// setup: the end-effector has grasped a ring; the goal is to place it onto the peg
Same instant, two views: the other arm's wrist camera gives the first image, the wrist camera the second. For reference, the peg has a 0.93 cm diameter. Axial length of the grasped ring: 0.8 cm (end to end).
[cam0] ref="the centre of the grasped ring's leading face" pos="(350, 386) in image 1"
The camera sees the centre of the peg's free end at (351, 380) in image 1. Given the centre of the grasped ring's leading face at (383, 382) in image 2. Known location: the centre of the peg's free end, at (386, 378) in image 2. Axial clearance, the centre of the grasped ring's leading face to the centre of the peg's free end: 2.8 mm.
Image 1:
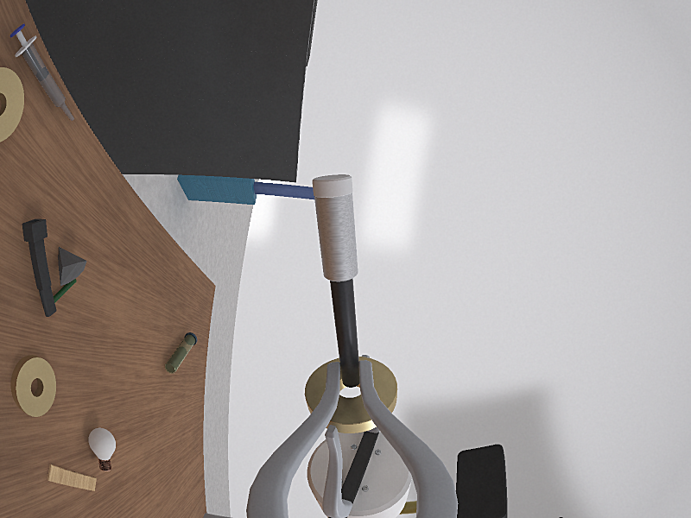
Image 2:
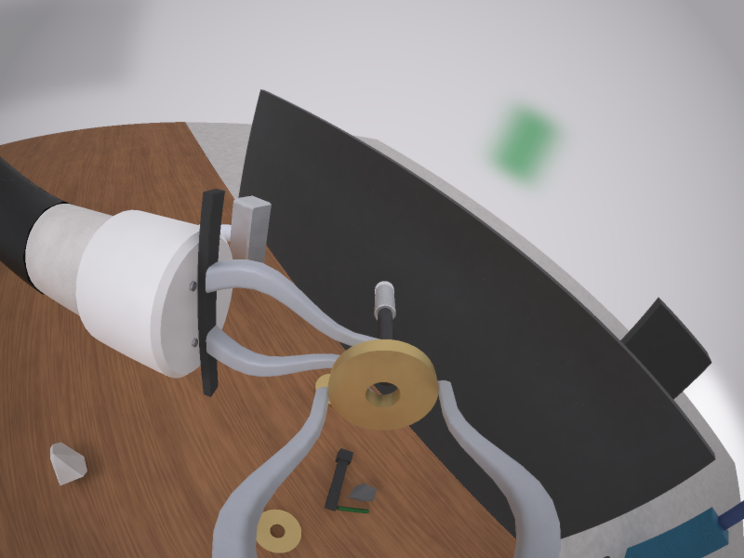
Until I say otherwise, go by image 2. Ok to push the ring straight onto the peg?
Yes. It's lined up and straight, so guide it straight on.
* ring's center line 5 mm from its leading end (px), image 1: (351, 392)
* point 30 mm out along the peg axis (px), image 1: (354, 413)
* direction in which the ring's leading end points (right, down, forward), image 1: [-0.09, -0.91, -0.40]
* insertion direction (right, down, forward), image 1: [-0.08, -0.91, -0.40]
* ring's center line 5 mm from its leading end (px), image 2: (383, 390)
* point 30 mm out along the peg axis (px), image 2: (387, 427)
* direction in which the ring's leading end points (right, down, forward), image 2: [0.03, -0.38, 0.92]
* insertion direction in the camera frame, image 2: [0.03, -0.39, 0.92]
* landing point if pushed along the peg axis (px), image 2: (383, 378)
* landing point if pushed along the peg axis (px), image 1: (350, 383)
